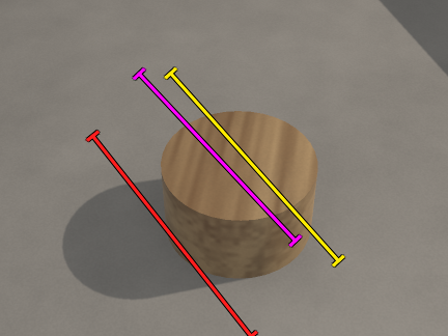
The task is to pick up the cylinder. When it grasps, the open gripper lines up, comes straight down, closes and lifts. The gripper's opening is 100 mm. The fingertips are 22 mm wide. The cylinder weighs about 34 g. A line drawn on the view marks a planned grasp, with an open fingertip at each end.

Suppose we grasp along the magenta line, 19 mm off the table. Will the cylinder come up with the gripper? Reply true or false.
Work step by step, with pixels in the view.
Open fingertips: [139, 73] and [295, 240]
Way in: clear.
The fingers overlap it by 10 mm from their tips.
Width at the pads: 49 mm
Once gripped, the pads press on it head-on.
Weight: about 34 g
Center of mass: [238, 192], 1 mm horizontally from the middle of where it's gripped
The pads can hold that.
Answer: true
